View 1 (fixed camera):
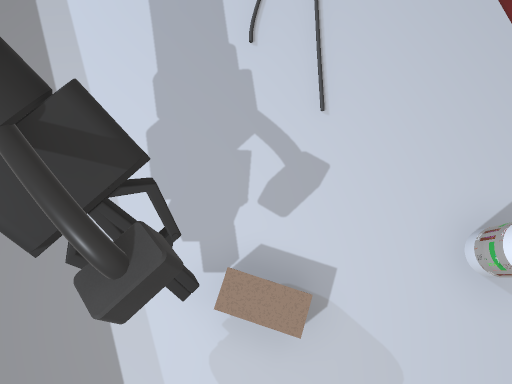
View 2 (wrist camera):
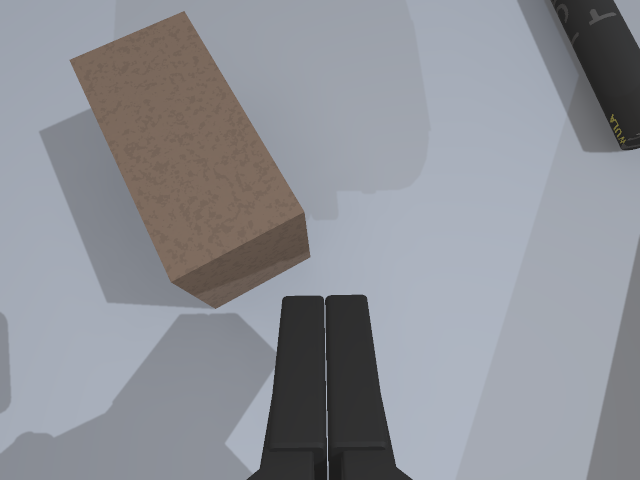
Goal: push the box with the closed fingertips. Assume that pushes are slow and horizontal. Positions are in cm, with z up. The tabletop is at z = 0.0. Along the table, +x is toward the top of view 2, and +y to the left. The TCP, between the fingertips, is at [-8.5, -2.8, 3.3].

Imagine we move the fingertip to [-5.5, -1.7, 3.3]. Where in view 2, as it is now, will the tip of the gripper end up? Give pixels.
[276, 204]

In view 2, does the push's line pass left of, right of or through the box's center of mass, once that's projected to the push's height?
Right of it

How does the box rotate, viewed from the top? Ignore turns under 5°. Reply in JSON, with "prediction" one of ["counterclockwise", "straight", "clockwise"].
{"prediction": "counterclockwise"}
